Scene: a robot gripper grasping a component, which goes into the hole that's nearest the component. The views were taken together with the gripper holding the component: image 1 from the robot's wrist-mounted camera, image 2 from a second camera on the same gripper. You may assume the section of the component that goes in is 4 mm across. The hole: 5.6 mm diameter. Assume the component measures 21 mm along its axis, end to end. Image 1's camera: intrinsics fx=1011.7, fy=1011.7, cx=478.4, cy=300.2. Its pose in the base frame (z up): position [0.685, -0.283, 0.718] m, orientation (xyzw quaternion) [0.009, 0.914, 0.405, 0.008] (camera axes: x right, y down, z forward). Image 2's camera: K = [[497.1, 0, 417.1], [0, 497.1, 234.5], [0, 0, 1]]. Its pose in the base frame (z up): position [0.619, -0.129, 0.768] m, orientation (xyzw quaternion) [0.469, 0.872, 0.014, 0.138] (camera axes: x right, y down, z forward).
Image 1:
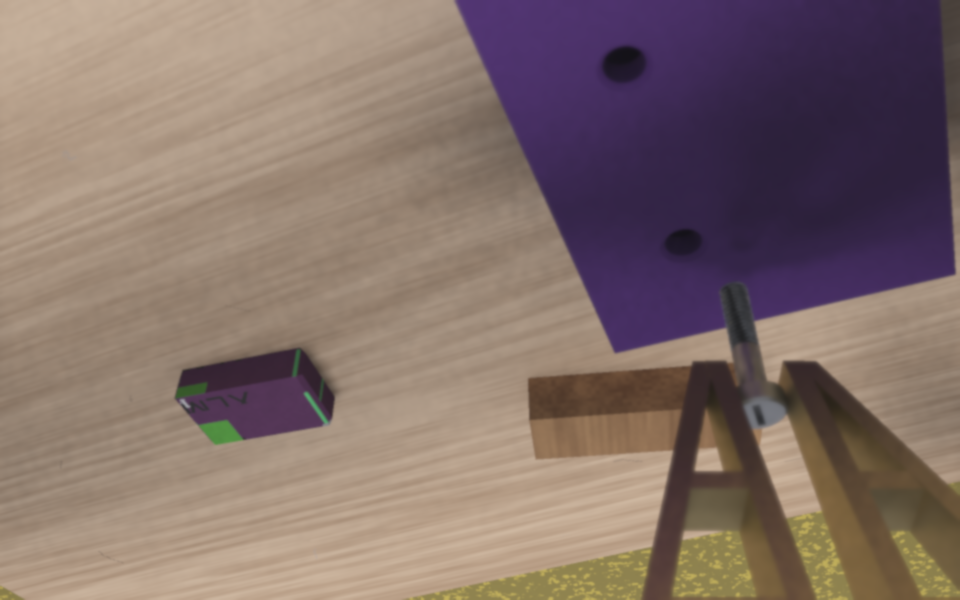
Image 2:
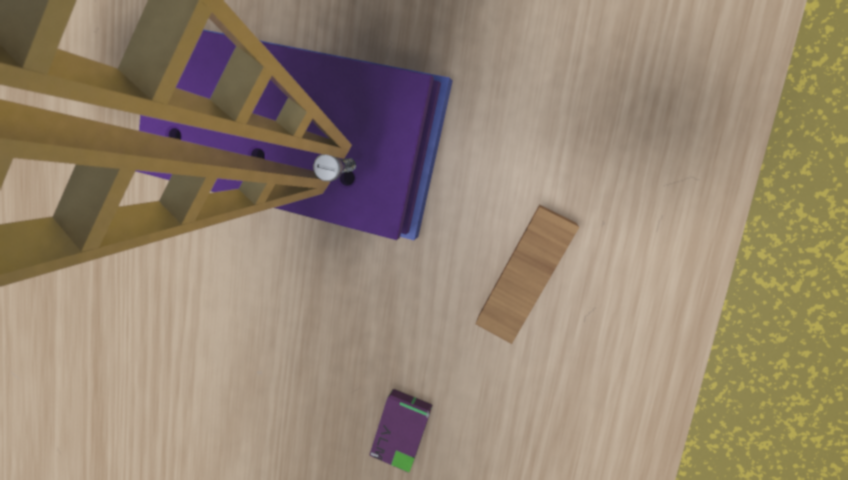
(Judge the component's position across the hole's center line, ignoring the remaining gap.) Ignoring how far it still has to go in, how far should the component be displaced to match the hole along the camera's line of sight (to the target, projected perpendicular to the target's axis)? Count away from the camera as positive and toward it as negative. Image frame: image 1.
-3.0 mm
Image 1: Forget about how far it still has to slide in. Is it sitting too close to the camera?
No
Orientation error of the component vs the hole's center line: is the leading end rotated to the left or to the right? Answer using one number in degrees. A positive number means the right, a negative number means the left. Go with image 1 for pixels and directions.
1
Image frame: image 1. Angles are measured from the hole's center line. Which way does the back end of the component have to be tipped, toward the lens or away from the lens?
Toward the lens
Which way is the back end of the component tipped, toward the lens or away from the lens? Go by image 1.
Away from the lens
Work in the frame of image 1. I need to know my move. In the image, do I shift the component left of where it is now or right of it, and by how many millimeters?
Left of it, 5.6 mm
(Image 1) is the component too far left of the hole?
no
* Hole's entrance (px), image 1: (684, 246)
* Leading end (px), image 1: (733, 289)
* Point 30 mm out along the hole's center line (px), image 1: (714, 410)
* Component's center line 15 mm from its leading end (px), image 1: (750, 375)
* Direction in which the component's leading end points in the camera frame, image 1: [0.00, -0.78, 0.63]
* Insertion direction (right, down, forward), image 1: [0.01, -0.74, 0.67]
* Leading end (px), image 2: (350, 164)
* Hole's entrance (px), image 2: (346, 177)
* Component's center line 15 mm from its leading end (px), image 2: (334, 166)
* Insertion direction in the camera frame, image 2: [0.23, -0.15, 0.96]
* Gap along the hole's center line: 7.7 mm
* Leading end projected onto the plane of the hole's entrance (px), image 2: (358, 164)
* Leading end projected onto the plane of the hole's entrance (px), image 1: (724, 251)
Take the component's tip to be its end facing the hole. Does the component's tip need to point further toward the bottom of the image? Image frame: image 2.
Yes
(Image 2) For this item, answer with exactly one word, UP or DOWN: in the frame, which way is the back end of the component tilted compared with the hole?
DOWN
